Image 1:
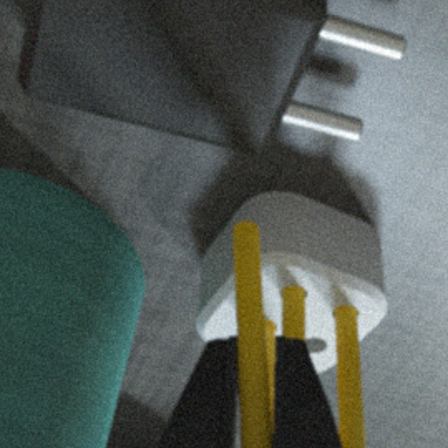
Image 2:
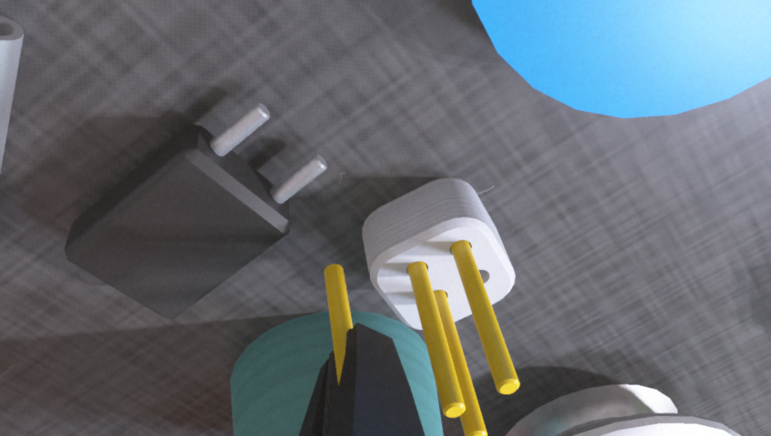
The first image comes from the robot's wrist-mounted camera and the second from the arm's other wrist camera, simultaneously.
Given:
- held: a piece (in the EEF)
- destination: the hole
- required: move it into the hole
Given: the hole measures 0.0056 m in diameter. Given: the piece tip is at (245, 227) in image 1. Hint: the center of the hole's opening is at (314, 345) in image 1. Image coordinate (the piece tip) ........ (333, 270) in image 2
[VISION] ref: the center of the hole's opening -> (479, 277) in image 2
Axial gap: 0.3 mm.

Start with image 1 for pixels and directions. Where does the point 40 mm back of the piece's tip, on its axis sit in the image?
(255, 415)

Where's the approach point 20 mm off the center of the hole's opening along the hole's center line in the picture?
(316, 430)

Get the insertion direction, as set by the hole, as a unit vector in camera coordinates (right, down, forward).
[0.00, -0.68, 0.74]

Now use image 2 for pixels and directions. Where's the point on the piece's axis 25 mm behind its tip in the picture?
(344, 342)

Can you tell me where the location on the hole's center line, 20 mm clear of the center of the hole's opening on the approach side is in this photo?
(500, 336)

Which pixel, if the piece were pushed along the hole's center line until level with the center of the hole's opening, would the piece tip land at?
(333, 269)

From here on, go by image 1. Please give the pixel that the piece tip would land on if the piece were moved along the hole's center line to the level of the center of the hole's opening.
(245, 226)

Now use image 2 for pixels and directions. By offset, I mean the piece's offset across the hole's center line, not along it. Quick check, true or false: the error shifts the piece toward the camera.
True

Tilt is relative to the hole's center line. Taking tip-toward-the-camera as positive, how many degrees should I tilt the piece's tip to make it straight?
5 degrees

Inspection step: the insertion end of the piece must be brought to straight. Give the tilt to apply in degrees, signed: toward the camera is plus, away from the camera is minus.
5°

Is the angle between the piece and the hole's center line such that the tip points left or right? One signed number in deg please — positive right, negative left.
-1

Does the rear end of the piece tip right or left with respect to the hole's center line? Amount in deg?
Right, 1 degree
